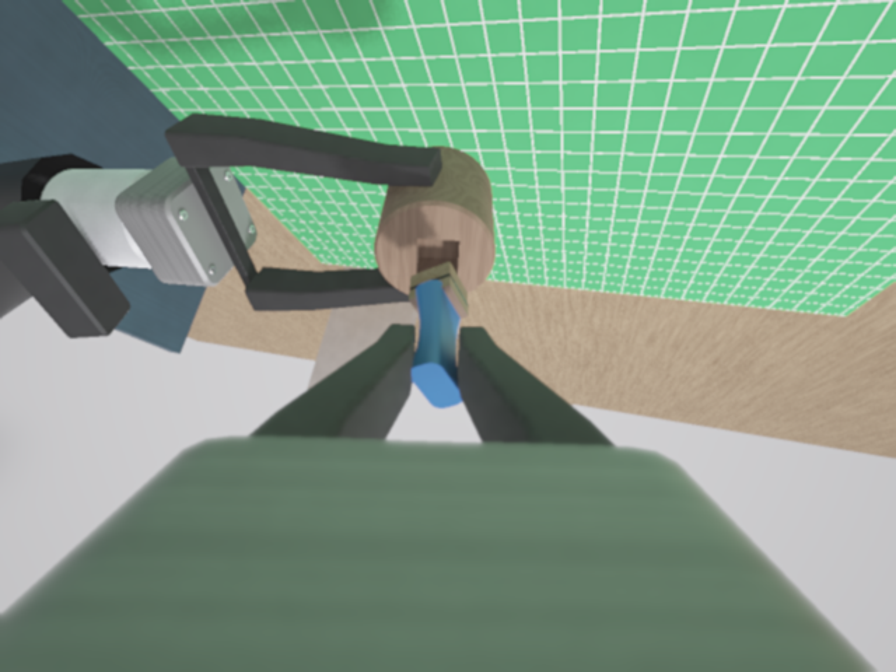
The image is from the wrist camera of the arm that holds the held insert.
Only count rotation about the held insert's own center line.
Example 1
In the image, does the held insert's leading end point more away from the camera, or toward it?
away
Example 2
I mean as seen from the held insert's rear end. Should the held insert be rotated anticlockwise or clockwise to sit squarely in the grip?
clockwise
